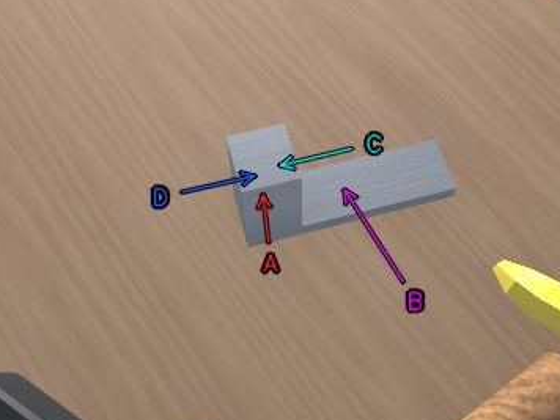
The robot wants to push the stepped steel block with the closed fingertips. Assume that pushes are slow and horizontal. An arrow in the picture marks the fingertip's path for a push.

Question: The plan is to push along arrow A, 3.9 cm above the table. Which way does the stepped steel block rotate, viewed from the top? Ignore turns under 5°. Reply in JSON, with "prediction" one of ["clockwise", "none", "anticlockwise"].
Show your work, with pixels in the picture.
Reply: The push goes from (268, 242) to (263, 195).
In the picture, it goes mostly up.
The center of mass is at (298, 186). Projected to the push's height, it's at (298, 175).
The push's line passes left of the center of mass.
Pushing up, left of the center of mass, turns it clockwise.
Answer: {"prediction": "clockwise"}
